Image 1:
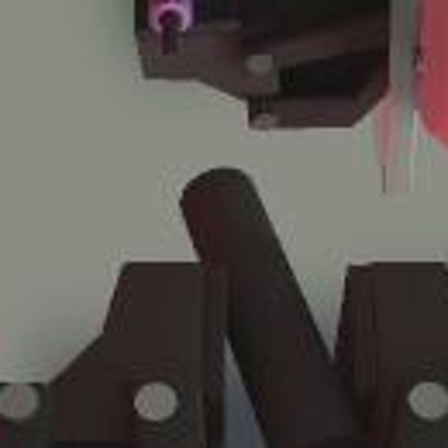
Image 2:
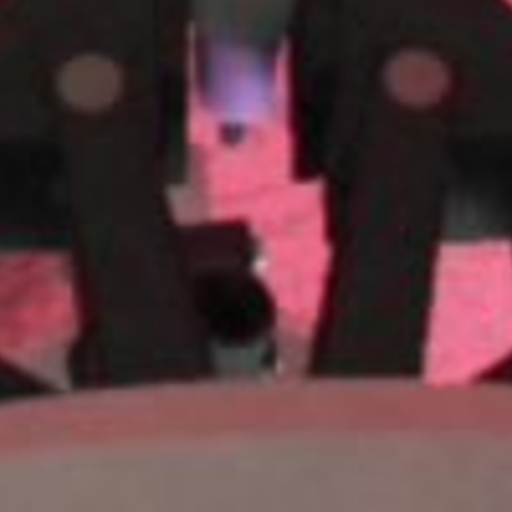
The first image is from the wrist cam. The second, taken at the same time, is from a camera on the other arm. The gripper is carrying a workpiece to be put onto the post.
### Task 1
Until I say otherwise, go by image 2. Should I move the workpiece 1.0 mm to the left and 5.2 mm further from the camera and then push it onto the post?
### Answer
No. Tilt the workpiece's rear end 8.7° to the right and 13.1° further from the camera, pivoting on its leading end. Then make that move, and slide it straight on.
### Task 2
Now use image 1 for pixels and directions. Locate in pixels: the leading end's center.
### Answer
(217, 197)
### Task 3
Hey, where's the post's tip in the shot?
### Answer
(172, 58)
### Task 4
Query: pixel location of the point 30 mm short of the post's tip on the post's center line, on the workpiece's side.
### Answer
(179, 206)
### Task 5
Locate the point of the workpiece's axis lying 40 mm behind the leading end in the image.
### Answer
(302, 408)
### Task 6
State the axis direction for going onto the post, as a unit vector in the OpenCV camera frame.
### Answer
[-0.07, -0.82, 0.57]
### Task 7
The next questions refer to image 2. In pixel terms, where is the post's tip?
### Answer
(231, 138)
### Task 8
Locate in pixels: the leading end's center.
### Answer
(228, 304)
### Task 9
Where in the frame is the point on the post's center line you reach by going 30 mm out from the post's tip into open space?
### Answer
(222, 264)
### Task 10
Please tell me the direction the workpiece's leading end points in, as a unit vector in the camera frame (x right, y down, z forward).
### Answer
[0.16, -0.74, -0.66]
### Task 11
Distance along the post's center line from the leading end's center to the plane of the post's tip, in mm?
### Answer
28.8 mm
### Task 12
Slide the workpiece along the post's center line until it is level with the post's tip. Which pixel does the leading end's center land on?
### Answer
(238, 188)
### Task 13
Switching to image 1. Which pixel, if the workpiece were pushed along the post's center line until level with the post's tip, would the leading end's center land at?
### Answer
(206, 56)
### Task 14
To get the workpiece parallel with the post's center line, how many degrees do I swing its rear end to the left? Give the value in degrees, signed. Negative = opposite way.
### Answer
11.3
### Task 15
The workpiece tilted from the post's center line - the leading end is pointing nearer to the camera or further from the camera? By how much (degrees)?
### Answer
further, 10.9°
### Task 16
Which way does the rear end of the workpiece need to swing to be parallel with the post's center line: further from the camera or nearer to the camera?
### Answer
further
